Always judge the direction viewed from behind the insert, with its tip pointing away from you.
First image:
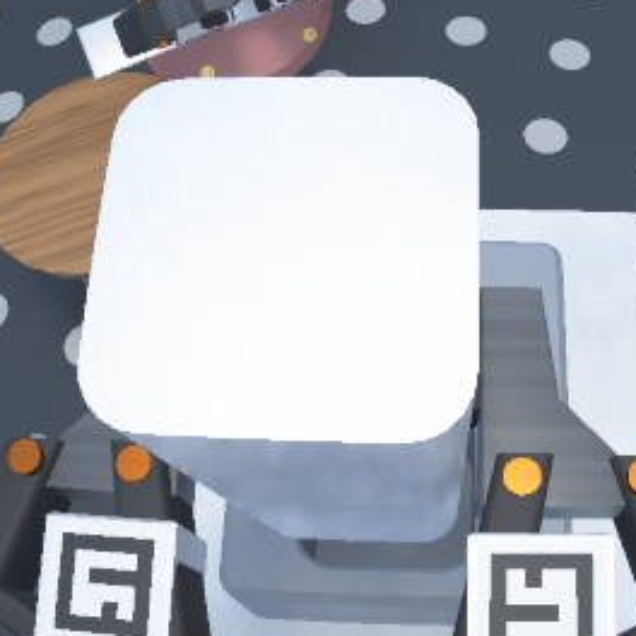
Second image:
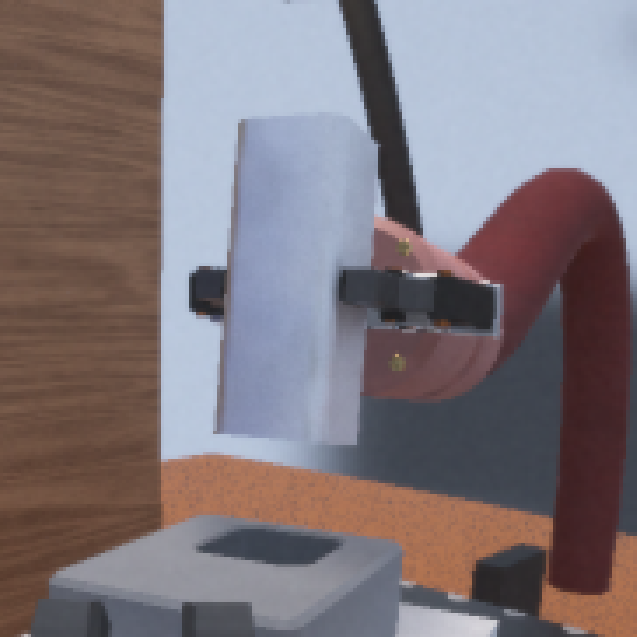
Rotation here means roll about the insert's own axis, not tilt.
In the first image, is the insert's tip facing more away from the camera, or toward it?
away
